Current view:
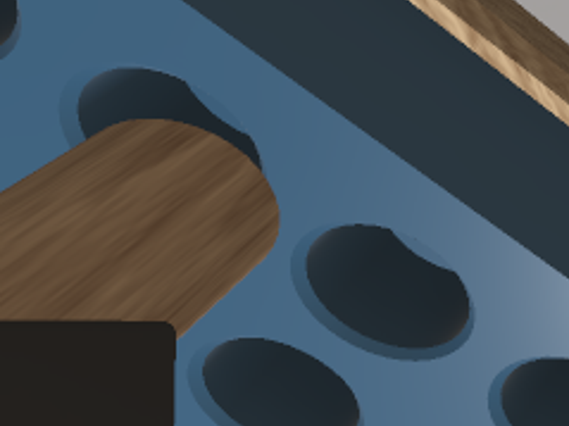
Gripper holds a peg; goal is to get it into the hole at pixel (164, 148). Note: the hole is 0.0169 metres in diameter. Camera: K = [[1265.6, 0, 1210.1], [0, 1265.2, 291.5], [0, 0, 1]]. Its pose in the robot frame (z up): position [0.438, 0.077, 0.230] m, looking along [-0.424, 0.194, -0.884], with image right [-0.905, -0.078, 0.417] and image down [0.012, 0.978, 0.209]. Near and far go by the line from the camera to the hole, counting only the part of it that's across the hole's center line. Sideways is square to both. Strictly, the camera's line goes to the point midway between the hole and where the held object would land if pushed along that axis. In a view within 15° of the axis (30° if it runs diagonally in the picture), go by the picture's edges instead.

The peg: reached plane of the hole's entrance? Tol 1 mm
No
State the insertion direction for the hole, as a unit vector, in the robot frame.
[-0.35, -0.41, -0.84]
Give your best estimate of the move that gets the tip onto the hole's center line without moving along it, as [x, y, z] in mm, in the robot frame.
[8.8, 1.8, -4.5]
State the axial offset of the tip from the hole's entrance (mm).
12.3
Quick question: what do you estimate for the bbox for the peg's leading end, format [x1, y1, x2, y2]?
[73, 119, 279, 279]
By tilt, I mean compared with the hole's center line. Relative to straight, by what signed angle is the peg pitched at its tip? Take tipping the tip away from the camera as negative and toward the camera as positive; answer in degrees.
-12°
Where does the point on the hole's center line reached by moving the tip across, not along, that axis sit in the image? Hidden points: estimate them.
x=76, y=212
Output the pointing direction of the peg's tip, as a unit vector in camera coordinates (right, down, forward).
[-0.17, -0.47, 0.87]
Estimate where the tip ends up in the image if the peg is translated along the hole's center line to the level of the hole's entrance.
x=258, y=138
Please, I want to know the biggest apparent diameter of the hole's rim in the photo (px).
203
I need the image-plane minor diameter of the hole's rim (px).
120
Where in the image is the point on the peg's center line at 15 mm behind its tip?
x=81, y=276
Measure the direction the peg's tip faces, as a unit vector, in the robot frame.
[-0.22, -0.28, -0.94]
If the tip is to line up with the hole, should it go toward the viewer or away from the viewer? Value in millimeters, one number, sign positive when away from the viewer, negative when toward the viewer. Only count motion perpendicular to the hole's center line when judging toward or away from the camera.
9.1
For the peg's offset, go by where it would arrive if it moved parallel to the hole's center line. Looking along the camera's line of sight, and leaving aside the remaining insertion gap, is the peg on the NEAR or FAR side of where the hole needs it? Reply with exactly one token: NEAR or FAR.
NEAR
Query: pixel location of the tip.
x=178, y=202
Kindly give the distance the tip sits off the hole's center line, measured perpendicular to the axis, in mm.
10.1
